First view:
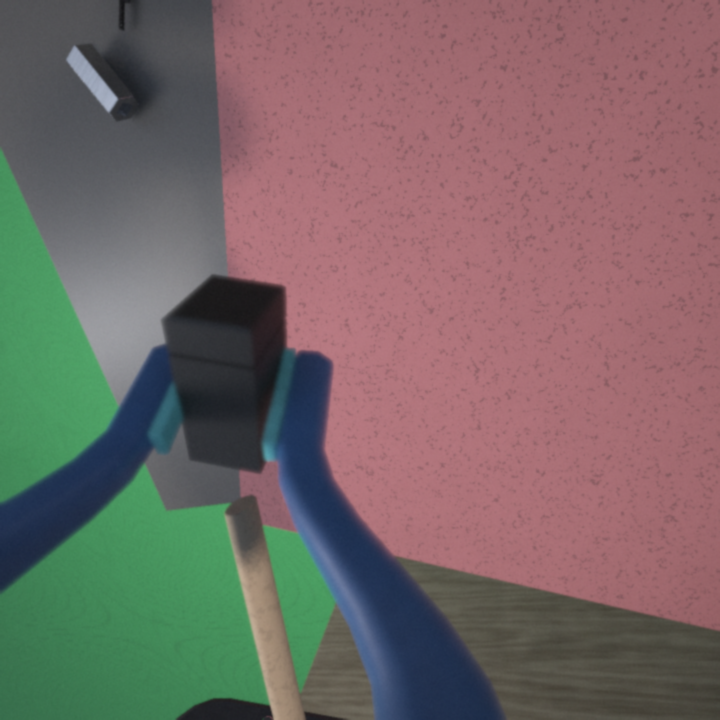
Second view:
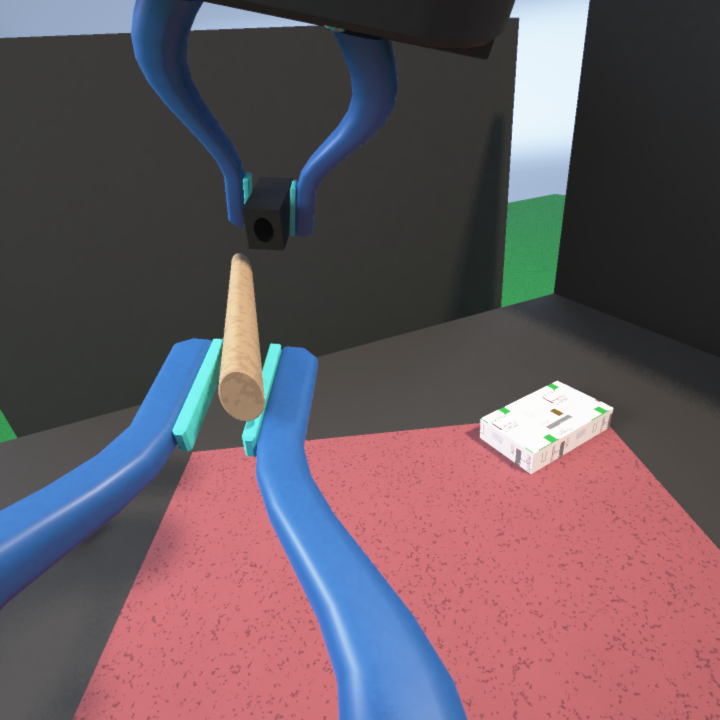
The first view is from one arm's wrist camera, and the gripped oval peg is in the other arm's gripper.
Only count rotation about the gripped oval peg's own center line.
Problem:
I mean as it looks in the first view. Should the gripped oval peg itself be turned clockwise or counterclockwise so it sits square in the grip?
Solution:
counterclockwise
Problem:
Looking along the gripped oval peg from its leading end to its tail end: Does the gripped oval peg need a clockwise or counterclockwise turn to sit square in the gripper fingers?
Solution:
counterclockwise
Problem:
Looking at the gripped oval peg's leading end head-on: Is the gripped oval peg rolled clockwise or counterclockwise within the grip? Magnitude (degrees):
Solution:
20° clockwise
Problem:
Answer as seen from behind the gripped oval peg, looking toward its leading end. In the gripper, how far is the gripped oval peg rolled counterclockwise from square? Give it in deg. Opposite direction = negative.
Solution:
20
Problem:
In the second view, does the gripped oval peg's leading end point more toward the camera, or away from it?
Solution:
away
